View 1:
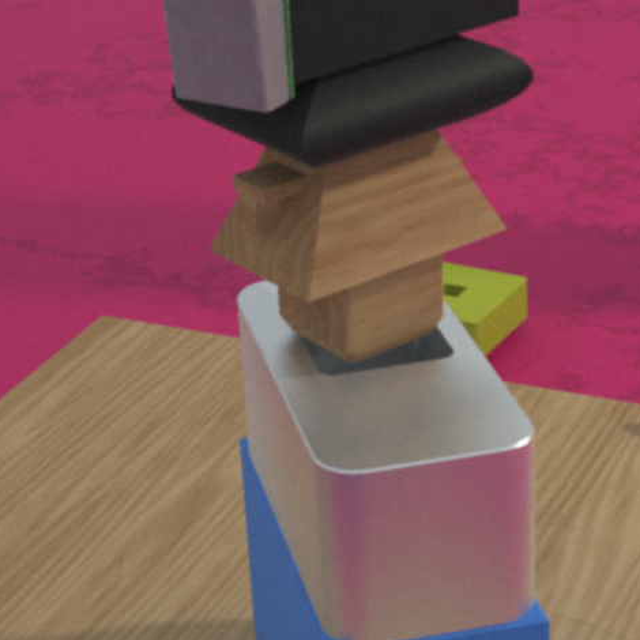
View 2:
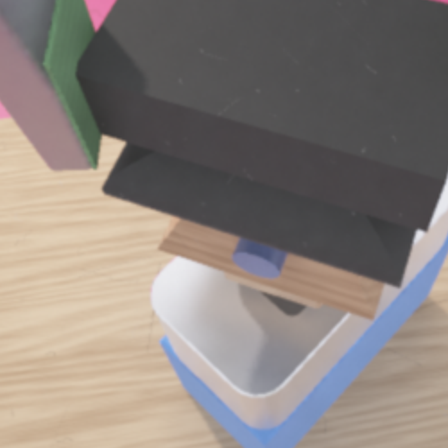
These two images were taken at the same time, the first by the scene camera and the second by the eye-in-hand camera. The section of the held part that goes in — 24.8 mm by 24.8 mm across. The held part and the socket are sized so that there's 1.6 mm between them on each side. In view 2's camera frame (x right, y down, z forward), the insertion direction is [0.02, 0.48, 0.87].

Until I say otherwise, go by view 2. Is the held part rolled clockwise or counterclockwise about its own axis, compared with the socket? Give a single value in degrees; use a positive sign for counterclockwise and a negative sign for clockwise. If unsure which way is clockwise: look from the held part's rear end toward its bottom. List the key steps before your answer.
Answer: Across its bottom, its midline runs from (248, 242) to (328, 267)
Matched to the socket, that would run from (257, 229) to (319, 281)
So it's rolled about 24° counterclockwise
Final answer: 24
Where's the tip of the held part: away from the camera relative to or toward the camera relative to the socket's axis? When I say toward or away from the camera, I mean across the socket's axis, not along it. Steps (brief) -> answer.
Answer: View 2: bottom at (288, 255), socket at (289, 246)
View 1: bottom at (361, 330), socket at (371, 337)
Let g be the gap along the axis, d the offset away from view 2's camera, and s the offset to the right in view 2
s ≈ -0.4 mm
In view 2 it looks -2.2 mm out along the axis: 0.42 g + 0.91 d = -2.2
In view 1 it looks 1.4 mm out along the axis: 0.9 g - 0.24 d - 0.37 s = 1.4
Solving: g = 0.7 mm, d = -2.7 mm
Final answer: toward
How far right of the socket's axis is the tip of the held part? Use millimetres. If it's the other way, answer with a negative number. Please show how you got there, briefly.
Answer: Bottom at (288, 255), socket at (289, 246)
Gap along the axis ≈ 0.7 mm
Pushed straight in, it lands at (288, 256)
Its miss has a component of 1.6 px left
Scale that way ≈ 3.94 px/mm
Offset = 1.6 / 3.94 = 0.4 mm
Final answer: -0.4
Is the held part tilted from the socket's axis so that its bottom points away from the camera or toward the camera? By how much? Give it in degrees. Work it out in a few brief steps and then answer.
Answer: If it were straight, the held part would be seen about 24° from end-on
It's seen about 24° from end-on
Its rear end leans 24 - 24 = 0°
Final answer: 0°
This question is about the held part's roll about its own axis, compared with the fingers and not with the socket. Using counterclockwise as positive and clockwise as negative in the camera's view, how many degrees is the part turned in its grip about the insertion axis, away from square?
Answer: -20°
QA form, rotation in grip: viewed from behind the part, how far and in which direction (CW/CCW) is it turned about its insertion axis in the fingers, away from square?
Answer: 20° CW
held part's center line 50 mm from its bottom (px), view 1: (351, 101)
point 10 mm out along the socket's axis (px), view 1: (370, 293)
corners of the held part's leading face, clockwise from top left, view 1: (290, 329), (369, 299), (433, 331), (352, 363)
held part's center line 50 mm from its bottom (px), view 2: (286, 148)
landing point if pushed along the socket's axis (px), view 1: (361, 333)
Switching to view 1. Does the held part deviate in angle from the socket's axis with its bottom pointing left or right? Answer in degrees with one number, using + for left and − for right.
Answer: 0
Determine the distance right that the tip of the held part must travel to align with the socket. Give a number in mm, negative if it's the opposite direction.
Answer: 2.1
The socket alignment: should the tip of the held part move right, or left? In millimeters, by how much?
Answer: right, 2.1 mm
